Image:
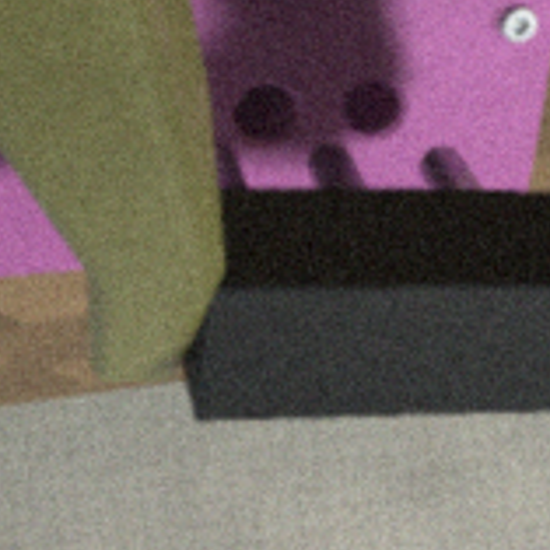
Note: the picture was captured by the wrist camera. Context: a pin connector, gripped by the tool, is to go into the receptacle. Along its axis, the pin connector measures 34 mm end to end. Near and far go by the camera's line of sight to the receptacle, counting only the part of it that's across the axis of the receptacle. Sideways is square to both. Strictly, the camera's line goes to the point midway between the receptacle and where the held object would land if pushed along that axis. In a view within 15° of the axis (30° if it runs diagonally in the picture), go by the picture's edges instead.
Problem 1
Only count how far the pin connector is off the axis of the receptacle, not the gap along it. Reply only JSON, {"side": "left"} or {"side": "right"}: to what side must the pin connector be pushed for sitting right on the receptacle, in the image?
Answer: {"side": "left"}
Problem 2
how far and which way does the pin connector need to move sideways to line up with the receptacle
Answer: 3 mm left
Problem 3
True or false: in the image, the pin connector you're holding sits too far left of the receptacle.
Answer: False
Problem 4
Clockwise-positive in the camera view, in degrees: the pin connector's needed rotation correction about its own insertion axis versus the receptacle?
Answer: -2°
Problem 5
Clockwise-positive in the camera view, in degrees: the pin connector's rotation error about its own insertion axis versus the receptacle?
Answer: 2°
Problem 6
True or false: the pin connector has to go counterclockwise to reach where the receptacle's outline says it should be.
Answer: True.
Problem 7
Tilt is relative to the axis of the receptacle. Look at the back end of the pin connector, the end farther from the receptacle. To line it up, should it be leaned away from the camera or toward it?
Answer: Away
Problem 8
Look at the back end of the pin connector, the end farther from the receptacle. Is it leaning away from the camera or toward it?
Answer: Toward it
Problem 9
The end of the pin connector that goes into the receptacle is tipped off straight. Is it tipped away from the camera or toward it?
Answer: away
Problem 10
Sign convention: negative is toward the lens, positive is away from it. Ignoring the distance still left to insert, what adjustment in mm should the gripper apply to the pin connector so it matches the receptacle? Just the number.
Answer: -2
